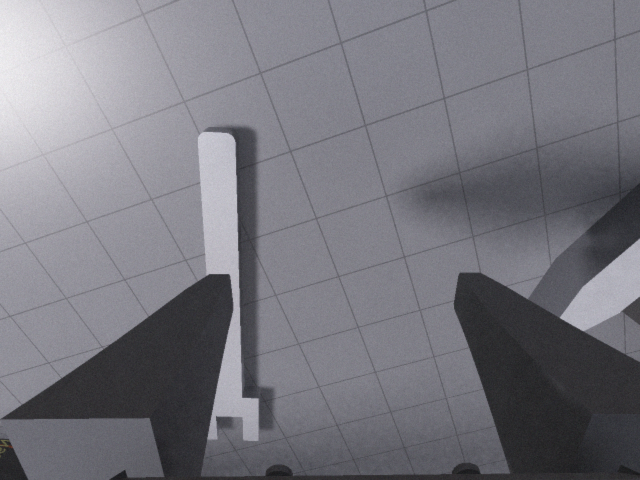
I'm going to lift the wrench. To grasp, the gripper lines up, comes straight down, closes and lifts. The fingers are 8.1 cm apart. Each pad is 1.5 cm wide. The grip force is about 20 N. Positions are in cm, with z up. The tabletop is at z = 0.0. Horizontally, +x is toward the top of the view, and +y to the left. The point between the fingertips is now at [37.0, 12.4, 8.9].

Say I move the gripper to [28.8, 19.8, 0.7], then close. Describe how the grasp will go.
It's held firmly, and lifts cleanly.
